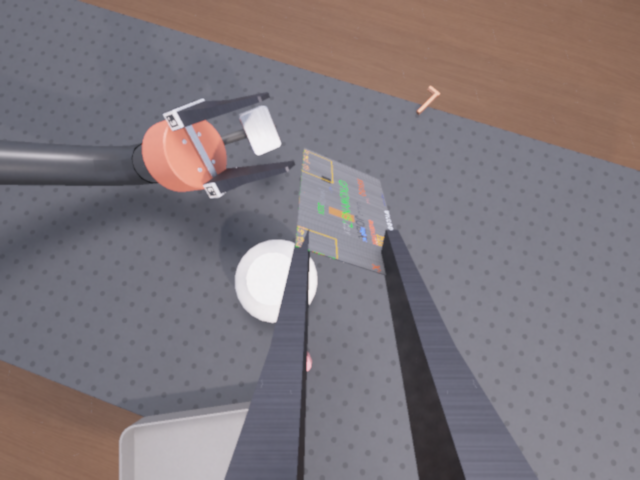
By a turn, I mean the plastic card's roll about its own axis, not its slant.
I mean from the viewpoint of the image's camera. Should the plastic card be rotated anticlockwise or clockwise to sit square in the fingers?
Anticlockwise

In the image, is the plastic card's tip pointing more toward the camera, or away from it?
Away

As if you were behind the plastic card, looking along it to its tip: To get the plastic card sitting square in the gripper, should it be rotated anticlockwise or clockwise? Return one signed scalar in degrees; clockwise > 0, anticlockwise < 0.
-25

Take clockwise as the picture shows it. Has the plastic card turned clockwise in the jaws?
Yes
